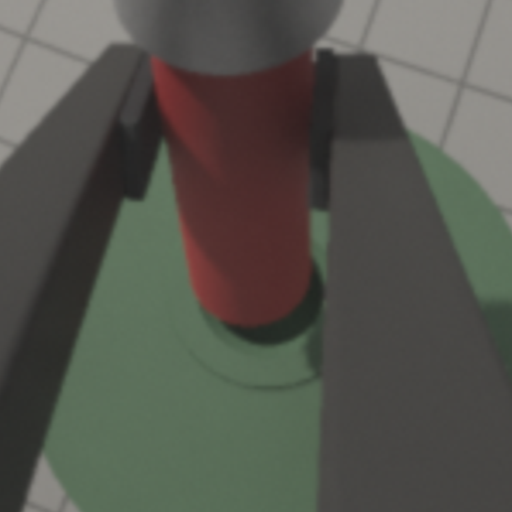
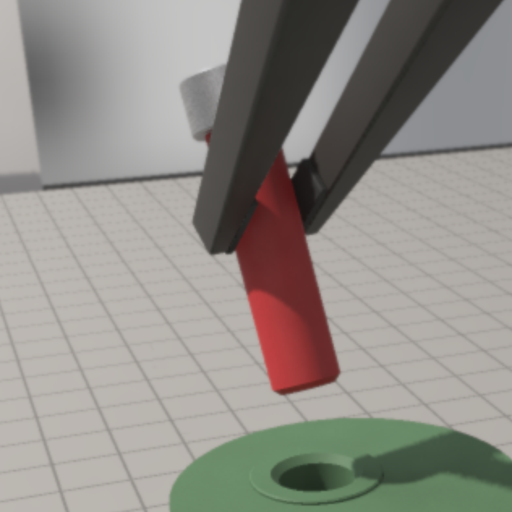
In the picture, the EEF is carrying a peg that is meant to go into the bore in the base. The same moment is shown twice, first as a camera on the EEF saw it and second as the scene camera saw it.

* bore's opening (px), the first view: (266, 289)
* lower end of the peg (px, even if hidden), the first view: (250, 277)
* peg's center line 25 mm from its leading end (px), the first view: (242, 184)
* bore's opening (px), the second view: (316, 471)
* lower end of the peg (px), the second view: (308, 388)
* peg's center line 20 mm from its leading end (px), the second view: (286, 304)
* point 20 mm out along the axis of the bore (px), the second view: (312, 394)
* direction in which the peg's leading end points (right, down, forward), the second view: [0.25, 0.96, 0.12]
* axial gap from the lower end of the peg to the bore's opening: 21.7 mm
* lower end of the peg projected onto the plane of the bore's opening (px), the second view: (312, 472)
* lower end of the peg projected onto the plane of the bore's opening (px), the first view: (259, 288)
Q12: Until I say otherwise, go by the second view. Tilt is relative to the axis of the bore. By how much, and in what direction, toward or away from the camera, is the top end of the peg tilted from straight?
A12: 19° away from the camera
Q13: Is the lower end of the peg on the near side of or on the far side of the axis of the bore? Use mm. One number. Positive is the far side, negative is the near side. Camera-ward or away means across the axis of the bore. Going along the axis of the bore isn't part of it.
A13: -0.6
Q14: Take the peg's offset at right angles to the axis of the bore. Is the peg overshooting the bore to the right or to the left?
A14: left
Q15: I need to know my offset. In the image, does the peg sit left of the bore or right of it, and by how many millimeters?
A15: Left of it, 1.0 mm
